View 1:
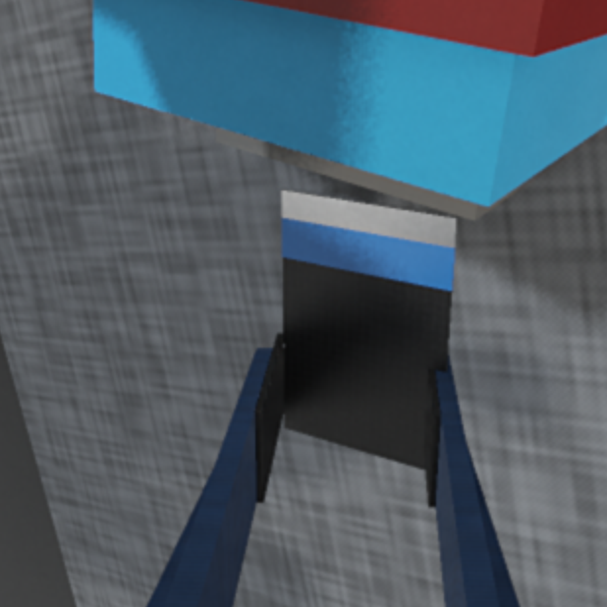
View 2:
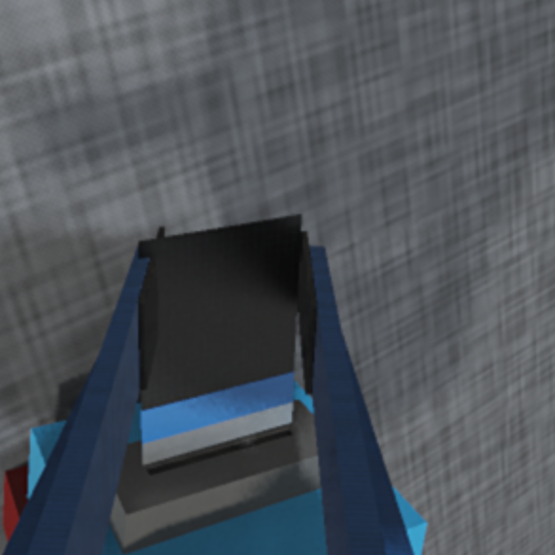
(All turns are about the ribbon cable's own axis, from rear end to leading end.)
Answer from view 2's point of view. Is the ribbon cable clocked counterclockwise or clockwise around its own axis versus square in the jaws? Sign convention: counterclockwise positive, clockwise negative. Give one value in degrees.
24

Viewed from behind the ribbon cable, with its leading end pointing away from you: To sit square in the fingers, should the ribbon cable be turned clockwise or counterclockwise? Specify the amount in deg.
24 degrees clockwise

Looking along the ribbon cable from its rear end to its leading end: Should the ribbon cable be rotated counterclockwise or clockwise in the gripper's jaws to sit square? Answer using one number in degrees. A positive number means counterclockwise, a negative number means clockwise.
-24

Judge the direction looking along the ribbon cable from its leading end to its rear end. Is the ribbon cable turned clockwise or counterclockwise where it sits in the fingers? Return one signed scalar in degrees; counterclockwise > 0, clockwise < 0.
-24
